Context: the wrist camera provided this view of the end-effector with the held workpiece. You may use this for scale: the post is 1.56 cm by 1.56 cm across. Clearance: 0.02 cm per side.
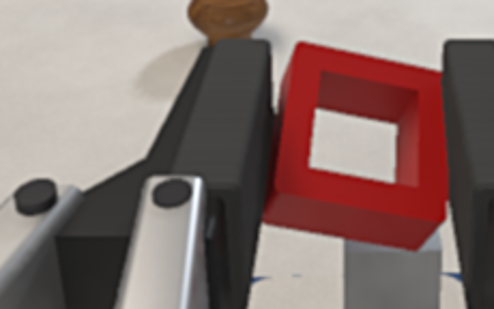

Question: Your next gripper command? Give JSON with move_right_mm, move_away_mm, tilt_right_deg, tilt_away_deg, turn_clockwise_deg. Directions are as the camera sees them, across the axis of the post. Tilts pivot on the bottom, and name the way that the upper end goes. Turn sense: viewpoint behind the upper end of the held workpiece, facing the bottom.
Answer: {"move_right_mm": 7.1, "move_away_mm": 1.0, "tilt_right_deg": -16, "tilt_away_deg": 27, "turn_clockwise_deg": -2}
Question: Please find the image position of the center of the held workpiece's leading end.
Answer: (346,160)
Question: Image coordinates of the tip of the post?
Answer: (389,216)
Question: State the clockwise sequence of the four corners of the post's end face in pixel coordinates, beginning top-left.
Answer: (342,186), (430,184), (443,250), (343,252)
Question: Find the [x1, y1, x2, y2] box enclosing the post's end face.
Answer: [342, 184, 443, 252]
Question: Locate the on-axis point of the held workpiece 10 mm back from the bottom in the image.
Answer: (364,131)
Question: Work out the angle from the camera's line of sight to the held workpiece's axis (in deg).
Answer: 30°
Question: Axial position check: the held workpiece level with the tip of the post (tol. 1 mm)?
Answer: No
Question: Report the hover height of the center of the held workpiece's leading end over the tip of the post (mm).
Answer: 11.6 mm
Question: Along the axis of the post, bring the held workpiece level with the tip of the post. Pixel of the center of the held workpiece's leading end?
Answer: (346,219)
